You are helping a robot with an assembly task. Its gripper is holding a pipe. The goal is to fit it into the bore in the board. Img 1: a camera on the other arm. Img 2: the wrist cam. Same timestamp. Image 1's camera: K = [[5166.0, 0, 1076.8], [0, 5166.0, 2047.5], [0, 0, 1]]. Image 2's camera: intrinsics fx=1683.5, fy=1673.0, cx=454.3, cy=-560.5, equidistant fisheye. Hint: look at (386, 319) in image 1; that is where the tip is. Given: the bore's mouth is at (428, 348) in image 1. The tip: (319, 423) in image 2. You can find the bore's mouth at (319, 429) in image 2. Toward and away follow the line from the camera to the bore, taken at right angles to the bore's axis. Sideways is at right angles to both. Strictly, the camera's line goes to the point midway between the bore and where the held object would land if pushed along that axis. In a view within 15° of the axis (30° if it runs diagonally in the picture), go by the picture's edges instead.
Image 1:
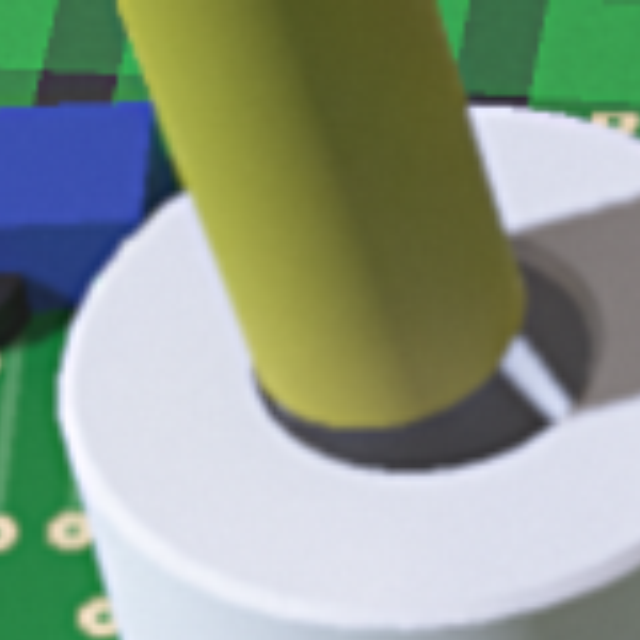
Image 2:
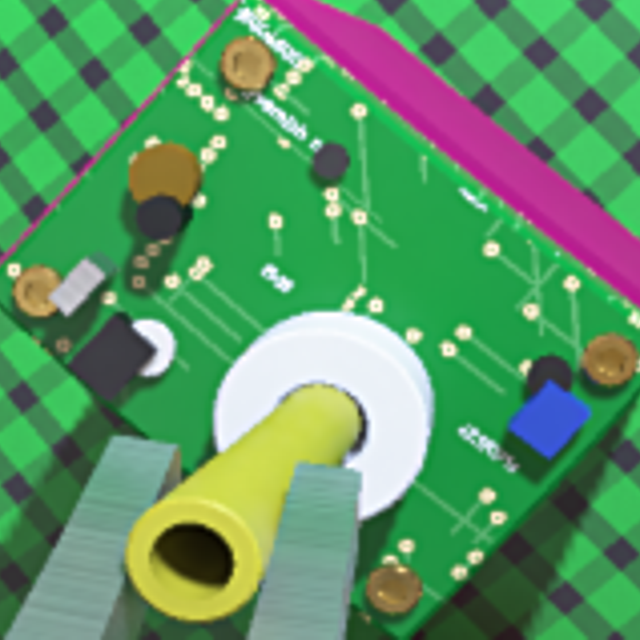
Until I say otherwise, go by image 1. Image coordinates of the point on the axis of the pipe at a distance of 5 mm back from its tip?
(342, 189)

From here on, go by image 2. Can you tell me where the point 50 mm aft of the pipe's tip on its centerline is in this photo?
(245, 504)

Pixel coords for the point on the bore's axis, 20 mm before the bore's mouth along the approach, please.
(293, 479)

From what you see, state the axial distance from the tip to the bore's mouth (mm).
2 mm

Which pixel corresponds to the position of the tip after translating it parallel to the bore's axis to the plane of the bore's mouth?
(320, 419)

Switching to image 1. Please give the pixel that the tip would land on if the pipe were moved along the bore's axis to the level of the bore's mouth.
(395, 363)

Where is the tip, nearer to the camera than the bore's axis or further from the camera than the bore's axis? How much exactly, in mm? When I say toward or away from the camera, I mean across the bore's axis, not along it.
0 mm

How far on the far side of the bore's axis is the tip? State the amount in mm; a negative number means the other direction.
0

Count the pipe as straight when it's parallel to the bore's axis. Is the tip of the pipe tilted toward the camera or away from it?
away

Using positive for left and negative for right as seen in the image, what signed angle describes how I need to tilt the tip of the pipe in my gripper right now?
6°
